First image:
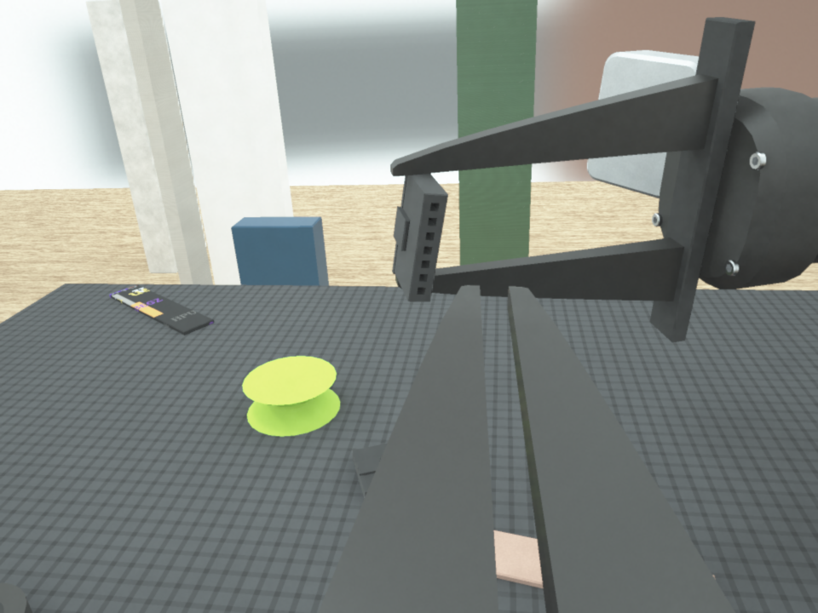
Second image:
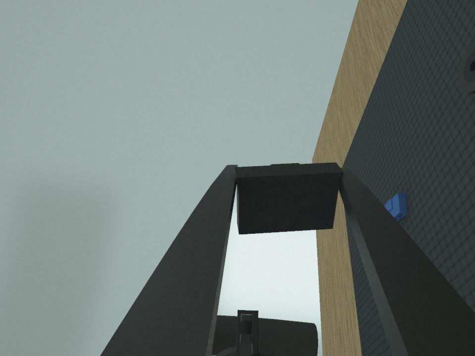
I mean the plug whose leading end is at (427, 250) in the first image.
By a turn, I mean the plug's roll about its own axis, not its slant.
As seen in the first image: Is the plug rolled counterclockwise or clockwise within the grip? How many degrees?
Clockwise, 10°

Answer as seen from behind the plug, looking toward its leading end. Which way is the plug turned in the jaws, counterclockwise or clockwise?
Counterclockwise

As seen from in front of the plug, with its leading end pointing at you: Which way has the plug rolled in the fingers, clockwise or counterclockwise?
Clockwise
